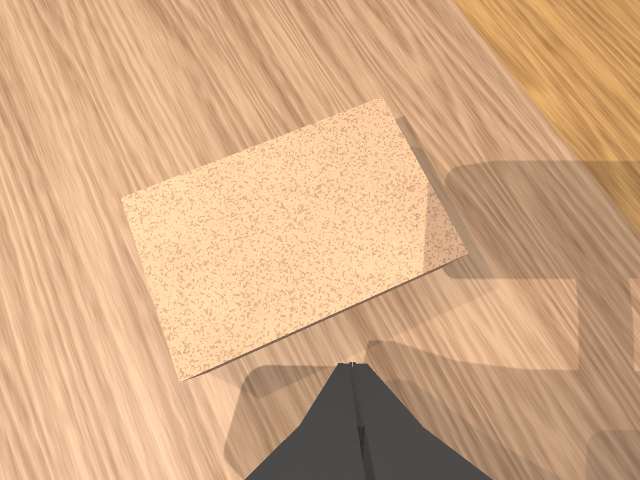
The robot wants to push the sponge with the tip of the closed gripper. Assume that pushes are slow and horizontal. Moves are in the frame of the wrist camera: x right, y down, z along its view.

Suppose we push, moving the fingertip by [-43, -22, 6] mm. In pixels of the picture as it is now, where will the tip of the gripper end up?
[220, 304]

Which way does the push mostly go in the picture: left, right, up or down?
left

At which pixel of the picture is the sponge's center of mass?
[294, 235]

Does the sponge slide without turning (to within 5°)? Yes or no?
No
